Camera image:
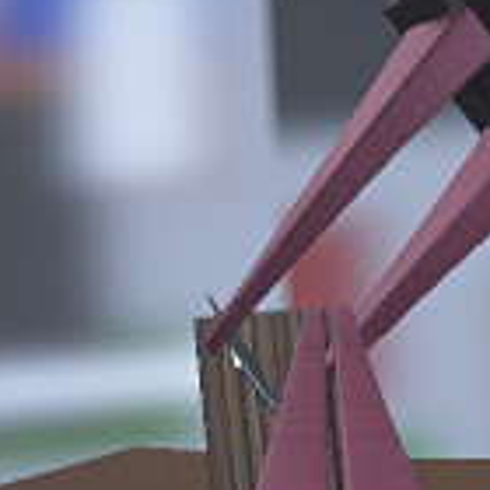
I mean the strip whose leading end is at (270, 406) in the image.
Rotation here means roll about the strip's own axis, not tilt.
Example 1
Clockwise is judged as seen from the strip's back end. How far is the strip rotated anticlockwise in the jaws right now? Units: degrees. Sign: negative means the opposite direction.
10

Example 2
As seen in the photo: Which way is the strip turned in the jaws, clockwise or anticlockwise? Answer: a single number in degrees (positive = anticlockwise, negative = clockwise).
-10

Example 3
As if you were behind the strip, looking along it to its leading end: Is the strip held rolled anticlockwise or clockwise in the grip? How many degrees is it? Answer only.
10° anticlockwise
